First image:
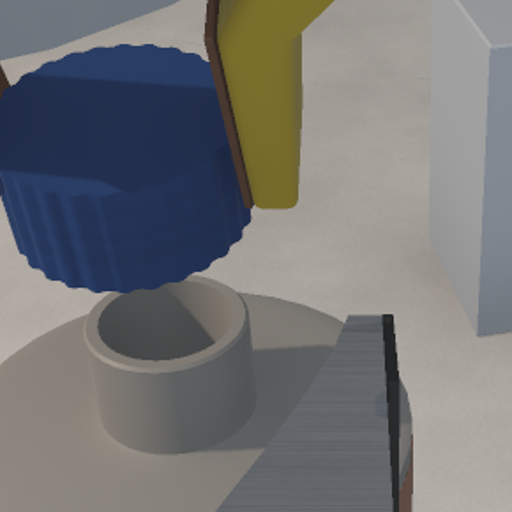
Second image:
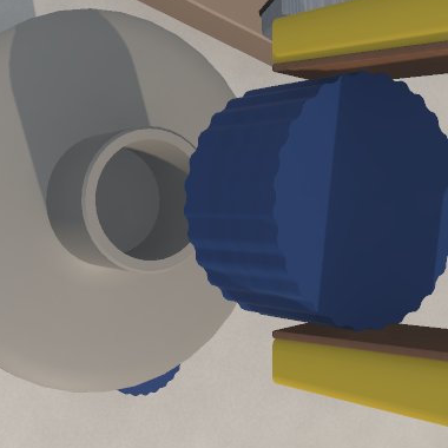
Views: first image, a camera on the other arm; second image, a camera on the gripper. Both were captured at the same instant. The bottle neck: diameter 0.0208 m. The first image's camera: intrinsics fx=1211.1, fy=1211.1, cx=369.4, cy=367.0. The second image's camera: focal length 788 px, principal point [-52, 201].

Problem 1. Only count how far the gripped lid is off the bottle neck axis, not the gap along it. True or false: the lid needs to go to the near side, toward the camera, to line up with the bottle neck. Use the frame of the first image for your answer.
False
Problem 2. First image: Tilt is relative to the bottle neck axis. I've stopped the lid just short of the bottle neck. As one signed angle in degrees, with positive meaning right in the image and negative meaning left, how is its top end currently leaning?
-2°
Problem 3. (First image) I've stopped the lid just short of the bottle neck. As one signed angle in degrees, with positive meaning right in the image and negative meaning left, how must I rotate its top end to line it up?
2°
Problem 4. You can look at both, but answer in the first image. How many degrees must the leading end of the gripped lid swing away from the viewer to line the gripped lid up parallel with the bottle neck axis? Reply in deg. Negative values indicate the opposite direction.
-8
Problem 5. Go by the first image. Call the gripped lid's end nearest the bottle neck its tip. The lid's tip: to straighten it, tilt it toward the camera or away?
Toward, by 8°.
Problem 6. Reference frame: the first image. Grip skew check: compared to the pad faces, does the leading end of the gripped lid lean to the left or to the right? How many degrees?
0°
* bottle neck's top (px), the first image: [166, 318]
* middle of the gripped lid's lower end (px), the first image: [134, 210]
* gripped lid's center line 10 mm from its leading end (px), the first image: [118, 137]
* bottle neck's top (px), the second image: [151, 199]
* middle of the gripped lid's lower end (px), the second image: [275, 201]
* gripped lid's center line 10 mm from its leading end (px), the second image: [347, 201]
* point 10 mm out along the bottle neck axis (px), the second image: [190, 199]
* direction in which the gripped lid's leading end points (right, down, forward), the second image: [-0.39, 0.00, 0.92]
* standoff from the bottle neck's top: 19 mm
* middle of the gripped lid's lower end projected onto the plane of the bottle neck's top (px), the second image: [187, 201]
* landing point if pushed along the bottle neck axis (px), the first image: [156, 346]
